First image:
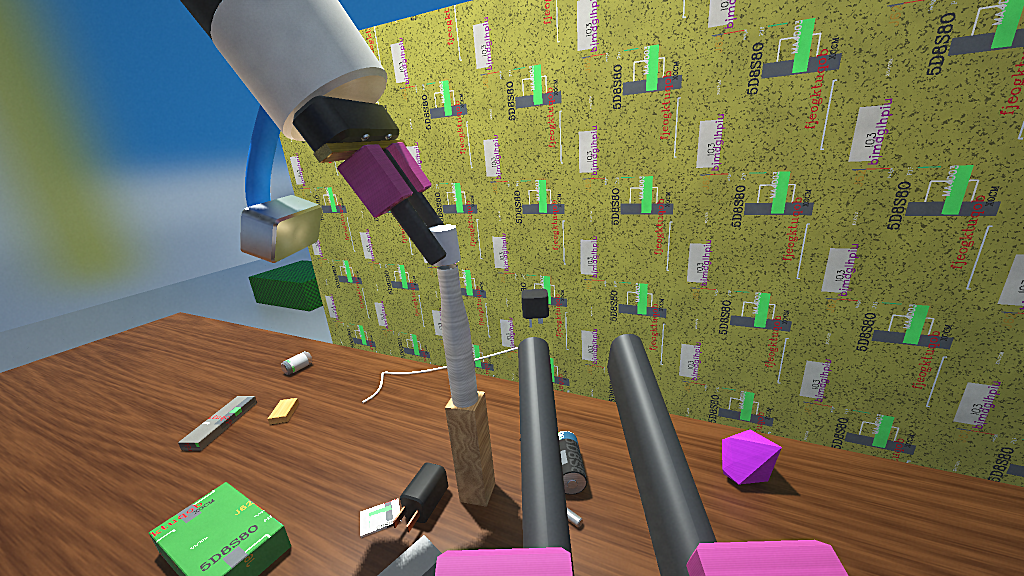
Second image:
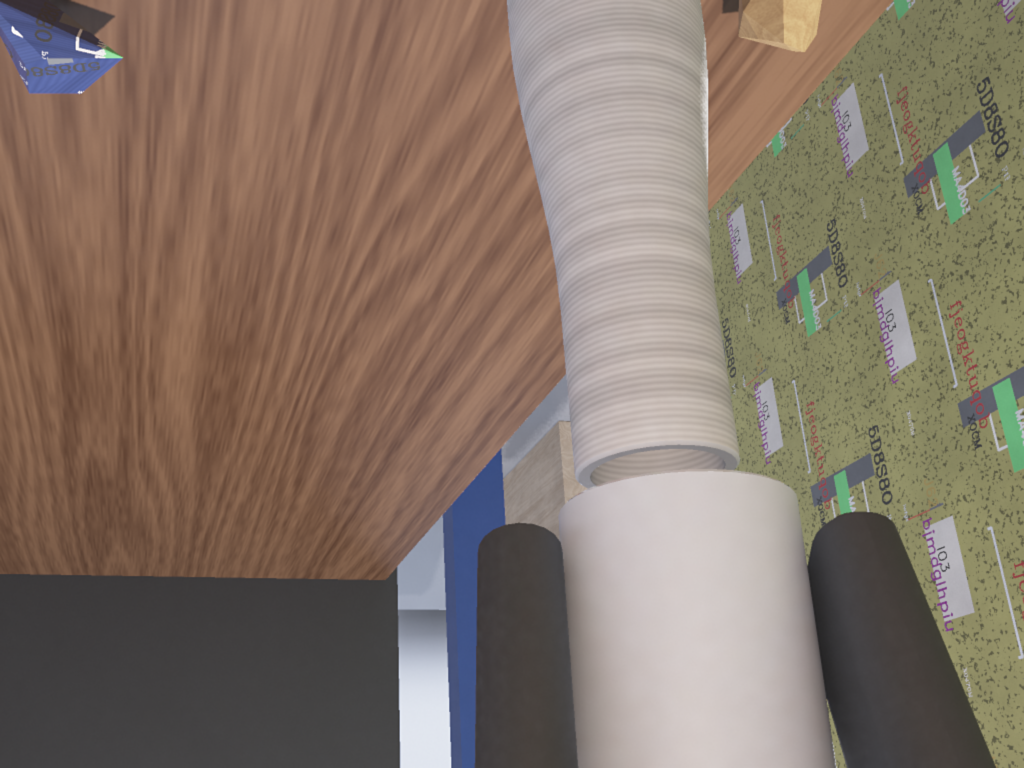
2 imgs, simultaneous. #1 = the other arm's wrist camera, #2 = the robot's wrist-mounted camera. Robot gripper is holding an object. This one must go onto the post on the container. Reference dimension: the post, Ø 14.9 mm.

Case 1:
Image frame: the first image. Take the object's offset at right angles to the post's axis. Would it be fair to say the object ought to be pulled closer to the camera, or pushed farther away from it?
pulled
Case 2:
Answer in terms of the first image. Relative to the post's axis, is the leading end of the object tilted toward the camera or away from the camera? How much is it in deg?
Away, 1°
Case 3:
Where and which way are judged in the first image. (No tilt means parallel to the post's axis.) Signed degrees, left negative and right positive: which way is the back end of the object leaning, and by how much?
-2°
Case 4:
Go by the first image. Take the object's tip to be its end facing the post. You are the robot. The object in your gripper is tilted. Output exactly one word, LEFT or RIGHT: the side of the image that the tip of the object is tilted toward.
RIGHT
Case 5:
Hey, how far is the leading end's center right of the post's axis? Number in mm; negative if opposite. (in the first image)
-0.3
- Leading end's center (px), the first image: (446, 261)
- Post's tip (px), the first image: (447, 266)
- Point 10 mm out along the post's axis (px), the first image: (445, 253)
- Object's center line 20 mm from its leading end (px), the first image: (441, 233)
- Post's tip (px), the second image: (657, 472)
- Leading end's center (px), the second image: (676, 508)
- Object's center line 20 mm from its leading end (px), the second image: (699, 745)
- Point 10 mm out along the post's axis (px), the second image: (670, 582)
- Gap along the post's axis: 3.6 mm
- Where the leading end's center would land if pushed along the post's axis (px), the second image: (671, 469)
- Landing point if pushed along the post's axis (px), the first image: (446, 266)
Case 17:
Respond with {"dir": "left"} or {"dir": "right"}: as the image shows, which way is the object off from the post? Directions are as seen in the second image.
{"dir": "right"}
